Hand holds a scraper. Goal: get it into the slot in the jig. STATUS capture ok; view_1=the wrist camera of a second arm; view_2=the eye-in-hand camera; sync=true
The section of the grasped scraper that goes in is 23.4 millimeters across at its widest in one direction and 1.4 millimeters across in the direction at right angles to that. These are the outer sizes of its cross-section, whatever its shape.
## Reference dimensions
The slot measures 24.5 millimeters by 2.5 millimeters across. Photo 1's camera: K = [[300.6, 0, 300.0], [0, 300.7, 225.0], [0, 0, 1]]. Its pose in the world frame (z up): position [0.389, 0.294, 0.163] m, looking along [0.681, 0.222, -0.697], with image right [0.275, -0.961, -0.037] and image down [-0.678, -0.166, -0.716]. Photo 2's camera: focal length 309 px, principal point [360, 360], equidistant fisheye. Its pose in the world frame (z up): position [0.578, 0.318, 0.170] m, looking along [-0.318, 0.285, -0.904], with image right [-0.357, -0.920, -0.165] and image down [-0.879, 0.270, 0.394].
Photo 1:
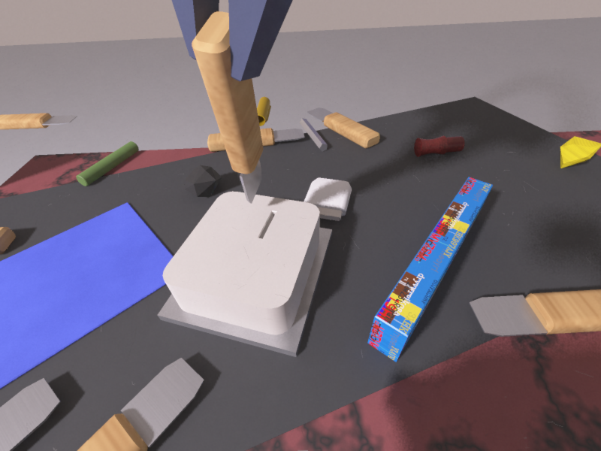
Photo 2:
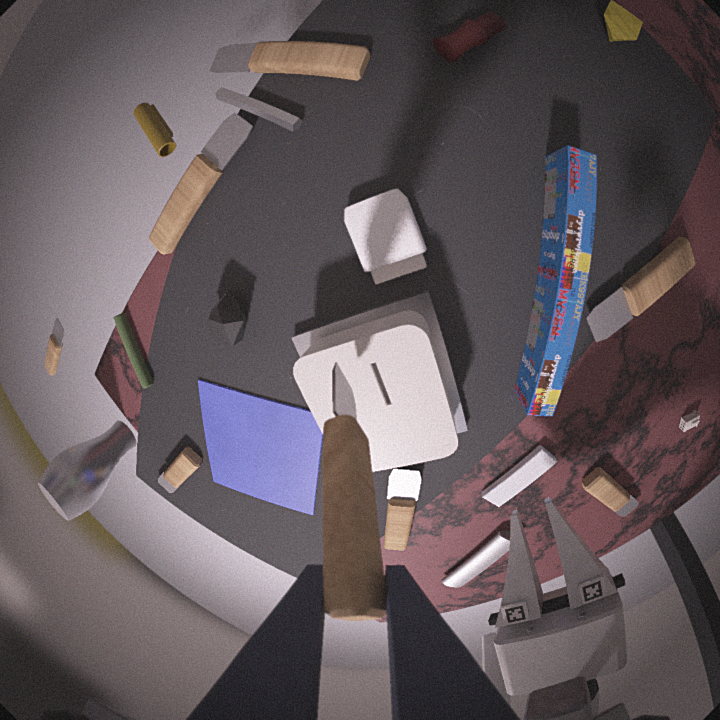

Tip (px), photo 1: [256, 191]
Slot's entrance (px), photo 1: [267, 224]
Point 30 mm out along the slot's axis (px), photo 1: [261, 185]
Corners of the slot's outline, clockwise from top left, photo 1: [272, 211], [275, 211], [262, 238], [258, 237]
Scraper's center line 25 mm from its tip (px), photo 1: [250, 168]
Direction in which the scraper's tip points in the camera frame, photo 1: [0.00, 0.45, 0.89]
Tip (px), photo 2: [344, 376]
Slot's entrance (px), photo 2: [381, 384]
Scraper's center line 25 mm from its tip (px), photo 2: [345, 415]
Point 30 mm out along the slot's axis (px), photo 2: [373, 416]
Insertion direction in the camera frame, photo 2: [0.17, -0.39, 0.90]
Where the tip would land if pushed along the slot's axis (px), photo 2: [349, 365]
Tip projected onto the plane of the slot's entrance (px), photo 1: [258, 206]
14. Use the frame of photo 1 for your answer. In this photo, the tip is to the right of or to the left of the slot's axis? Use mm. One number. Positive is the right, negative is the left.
-3.9
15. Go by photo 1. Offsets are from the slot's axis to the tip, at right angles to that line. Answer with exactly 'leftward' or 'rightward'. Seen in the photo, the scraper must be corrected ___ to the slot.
rightward
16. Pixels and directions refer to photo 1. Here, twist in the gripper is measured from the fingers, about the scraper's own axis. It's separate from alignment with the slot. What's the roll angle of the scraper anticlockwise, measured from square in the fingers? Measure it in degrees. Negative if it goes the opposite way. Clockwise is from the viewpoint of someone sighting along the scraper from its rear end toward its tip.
21.6
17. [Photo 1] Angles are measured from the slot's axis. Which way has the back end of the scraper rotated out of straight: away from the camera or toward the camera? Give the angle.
Toward the camera, 19.2°
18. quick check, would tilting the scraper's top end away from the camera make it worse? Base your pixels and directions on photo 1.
no
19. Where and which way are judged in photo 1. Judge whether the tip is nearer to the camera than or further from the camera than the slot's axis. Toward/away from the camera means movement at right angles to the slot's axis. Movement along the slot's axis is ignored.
Further
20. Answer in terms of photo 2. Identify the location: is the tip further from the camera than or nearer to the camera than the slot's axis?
Nearer
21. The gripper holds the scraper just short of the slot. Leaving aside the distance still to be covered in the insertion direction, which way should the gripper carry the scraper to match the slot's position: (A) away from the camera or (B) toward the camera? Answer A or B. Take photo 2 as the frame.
A
